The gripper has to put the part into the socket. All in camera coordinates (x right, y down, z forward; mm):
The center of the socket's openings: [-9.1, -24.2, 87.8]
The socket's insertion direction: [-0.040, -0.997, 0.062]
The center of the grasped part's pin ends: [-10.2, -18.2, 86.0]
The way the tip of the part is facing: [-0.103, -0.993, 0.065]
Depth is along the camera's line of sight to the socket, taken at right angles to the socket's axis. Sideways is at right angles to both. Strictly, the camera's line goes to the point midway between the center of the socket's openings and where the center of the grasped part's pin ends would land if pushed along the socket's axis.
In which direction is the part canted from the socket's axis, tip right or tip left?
left
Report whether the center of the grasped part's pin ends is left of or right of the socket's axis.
left
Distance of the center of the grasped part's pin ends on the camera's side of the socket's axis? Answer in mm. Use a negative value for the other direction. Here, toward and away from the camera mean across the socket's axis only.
1.2
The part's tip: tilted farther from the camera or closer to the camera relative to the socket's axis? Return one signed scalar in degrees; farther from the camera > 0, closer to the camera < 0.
1
